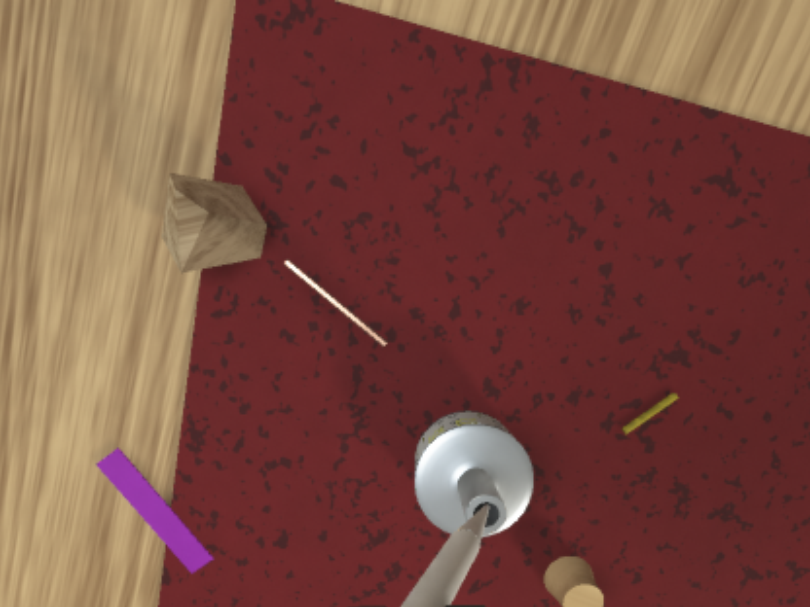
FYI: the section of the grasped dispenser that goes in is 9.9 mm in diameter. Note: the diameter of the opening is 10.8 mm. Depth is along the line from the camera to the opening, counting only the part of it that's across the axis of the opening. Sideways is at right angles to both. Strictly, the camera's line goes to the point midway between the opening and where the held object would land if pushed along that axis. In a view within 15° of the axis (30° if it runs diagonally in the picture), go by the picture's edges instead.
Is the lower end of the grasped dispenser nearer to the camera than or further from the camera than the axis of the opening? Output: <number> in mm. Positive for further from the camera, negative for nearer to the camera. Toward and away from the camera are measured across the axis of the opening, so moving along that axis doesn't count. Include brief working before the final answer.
Tip at (486, 507), opening at (486, 514)
Gap along the axis ≈ 2.7 mm
Pushed straight in, it lands at (486, 504)
Its miss has a component of 9.4 px nearer to the camera
Scale that way ≈ 2.3 px/mm
Offset = 9.4 / 2.3 = 4.1 mm
Answer: -4.1

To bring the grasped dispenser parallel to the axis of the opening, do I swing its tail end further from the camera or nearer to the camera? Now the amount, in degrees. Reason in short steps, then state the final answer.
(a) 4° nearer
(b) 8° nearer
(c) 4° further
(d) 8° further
Tip at (486, 507)
50 mm back along its center line: (456, 556)
If it were straight, that would be at (509, 563)
The difference has a component of 20.4 px nearer to the camera
At about 2.96 px/mm, that's 20.4 / 2.96 = 6.9 mm
Its tail end leans asin(6.9 / 50) = 8° that way, so its tip points further from the camera
Answer: d

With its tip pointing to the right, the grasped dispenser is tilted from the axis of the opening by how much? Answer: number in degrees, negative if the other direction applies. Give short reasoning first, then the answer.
Tip at (486, 507)
50 mm back along its center line: (456, 556)
If it were straight, that would be at (509, 563)
The difference has a component of 46.7 px to the left
At about 3.24 px/mm, that's 46.7 / 3.24 = 14.4 mm
Its tail end leans asin(14.4 / 50) = 17° that way, so its tip points to the right
Answer: 17

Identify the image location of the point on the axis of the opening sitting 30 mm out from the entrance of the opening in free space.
(497, 545)

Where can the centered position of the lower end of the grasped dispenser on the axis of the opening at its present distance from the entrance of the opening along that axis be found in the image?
(487, 517)
